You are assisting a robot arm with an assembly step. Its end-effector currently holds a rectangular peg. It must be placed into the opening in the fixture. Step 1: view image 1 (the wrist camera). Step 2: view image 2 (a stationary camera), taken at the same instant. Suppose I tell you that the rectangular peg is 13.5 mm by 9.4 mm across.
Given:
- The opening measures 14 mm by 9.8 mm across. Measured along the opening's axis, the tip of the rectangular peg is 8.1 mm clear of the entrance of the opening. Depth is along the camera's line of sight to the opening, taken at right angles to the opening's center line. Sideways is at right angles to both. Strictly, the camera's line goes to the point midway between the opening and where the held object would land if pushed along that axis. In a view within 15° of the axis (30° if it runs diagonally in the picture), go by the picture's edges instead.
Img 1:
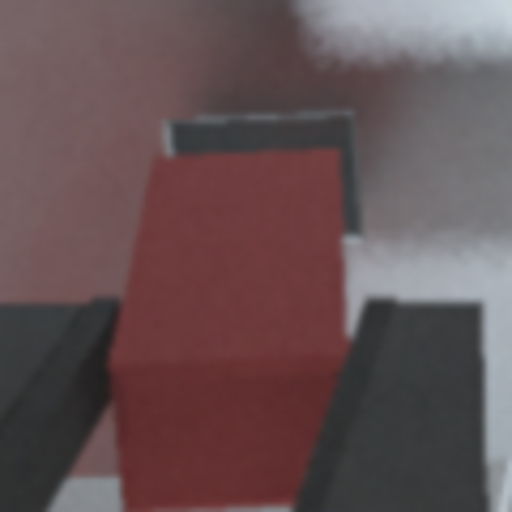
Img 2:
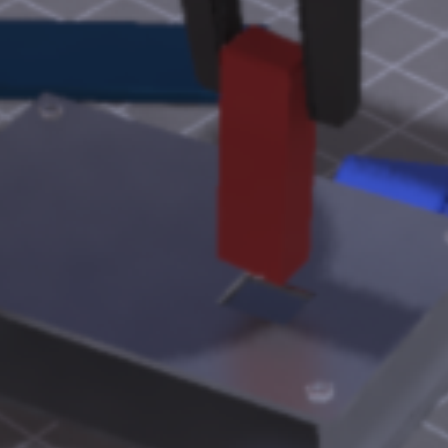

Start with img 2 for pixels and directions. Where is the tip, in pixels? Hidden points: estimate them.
(262, 262)
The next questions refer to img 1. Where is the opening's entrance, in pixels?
(264, 181)
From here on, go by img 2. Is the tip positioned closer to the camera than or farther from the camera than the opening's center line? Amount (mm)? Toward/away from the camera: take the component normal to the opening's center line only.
Farther, 0.1 mm
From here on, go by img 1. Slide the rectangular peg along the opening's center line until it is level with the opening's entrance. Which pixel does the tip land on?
(263, 180)
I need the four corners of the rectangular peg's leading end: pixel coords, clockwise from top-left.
(165, 164), (327, 157), (332, 256), (173, 263)
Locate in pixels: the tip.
(250, 210)
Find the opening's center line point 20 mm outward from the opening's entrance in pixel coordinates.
(230, 261)
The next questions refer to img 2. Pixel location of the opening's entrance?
(266, 298)
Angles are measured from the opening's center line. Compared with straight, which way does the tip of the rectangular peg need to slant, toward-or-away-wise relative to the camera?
Toward the camera
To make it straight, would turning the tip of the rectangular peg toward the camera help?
Yes
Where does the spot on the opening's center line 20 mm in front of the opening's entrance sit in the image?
(258, 207)
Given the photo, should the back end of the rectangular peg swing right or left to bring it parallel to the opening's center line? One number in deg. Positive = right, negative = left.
-5
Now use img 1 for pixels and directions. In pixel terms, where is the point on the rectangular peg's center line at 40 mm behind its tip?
(237, 402)
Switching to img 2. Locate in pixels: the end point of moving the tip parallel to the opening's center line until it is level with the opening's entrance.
(265, 298)
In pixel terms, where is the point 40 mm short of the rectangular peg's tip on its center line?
(269, 77)
